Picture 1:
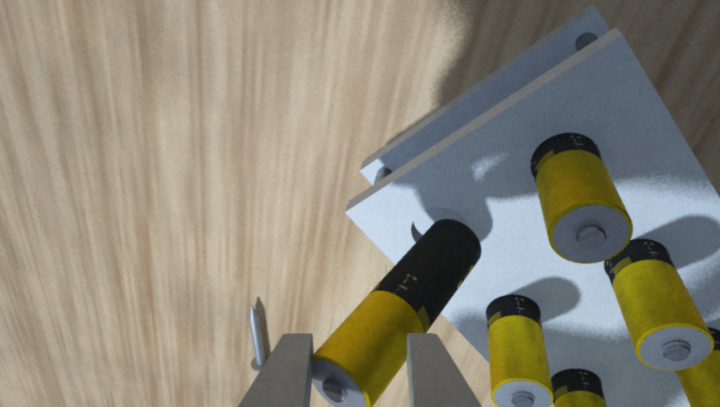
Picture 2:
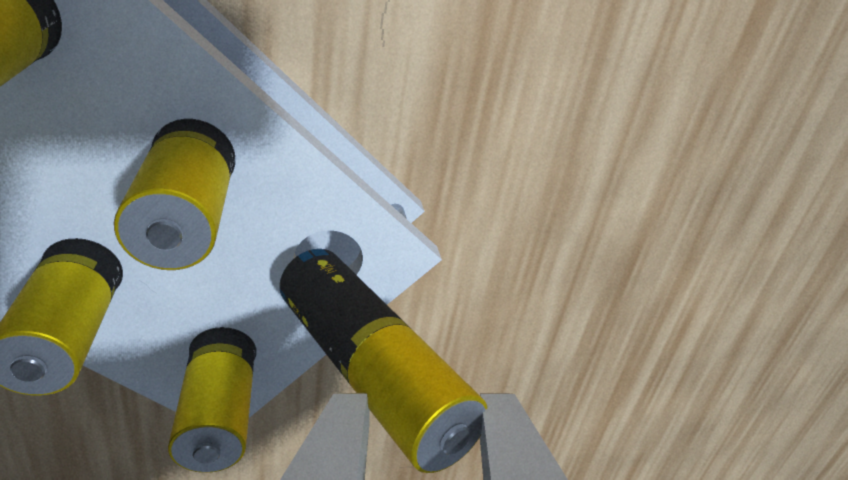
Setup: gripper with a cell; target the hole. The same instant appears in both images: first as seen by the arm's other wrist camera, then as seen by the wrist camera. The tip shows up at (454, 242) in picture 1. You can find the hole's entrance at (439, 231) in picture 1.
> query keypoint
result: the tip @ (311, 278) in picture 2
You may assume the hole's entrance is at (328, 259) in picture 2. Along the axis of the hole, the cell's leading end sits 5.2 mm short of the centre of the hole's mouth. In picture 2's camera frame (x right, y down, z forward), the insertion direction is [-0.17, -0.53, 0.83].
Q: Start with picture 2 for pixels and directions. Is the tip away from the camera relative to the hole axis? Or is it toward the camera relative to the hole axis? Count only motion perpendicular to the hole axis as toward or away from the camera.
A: Away

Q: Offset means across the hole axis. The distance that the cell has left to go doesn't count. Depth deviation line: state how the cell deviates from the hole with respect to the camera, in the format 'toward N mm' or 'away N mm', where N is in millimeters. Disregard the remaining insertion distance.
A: away 1 mm

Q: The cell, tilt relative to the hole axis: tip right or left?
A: Left

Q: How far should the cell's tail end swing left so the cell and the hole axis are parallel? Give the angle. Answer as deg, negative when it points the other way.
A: 24

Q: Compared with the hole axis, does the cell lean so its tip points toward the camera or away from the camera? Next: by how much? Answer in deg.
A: 3° away

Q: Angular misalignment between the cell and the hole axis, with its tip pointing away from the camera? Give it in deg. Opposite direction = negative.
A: 3

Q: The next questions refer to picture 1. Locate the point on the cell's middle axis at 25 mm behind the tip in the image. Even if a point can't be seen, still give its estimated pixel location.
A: (405, 303)

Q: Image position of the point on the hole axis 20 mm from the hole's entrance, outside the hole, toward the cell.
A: (436, 283)

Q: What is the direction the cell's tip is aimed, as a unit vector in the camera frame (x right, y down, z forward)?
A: [0.56, -0.47, 0.68]

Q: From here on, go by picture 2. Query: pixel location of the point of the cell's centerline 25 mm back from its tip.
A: (370, 344)

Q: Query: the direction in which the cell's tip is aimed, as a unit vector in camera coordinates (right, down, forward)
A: [-0.56, -0.43, 0.71]

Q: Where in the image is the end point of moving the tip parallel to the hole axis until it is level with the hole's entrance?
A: (310, 264)

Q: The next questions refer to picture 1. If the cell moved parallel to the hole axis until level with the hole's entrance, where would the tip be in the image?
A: (455, 230)

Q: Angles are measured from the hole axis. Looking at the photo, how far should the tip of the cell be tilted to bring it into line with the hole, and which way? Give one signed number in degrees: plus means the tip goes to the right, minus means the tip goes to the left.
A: -24°

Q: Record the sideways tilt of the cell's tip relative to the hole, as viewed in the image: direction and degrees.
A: Right, 24°

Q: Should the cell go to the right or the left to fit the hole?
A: It should go to the left.
